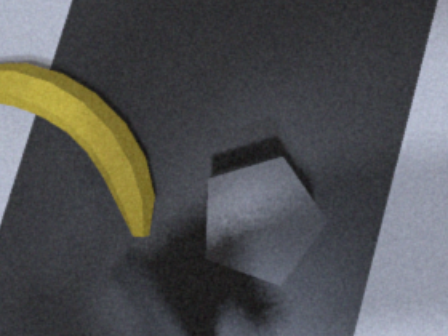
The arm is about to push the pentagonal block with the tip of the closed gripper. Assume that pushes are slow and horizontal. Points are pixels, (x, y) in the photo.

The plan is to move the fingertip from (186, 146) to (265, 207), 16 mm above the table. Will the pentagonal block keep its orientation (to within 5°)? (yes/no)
yes
